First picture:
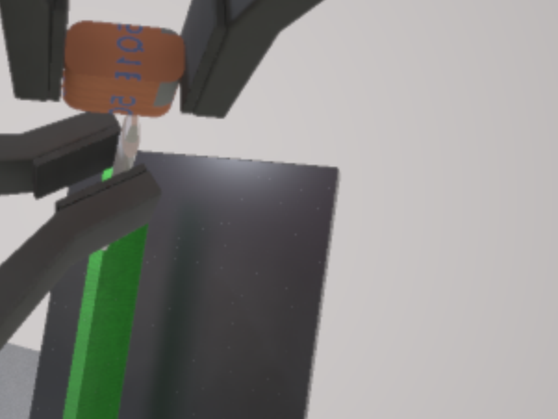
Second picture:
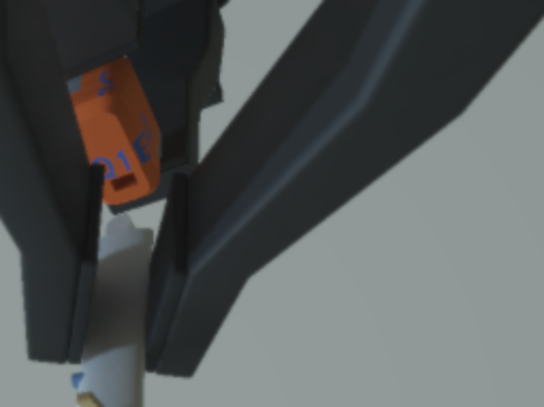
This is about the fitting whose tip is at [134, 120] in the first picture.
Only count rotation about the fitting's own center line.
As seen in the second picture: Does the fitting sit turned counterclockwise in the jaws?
Yes
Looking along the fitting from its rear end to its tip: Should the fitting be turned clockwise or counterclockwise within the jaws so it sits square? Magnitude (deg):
31.3 degrees clockwise
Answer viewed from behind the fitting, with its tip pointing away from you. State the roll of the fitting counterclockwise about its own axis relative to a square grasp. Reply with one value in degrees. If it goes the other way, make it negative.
+31.3
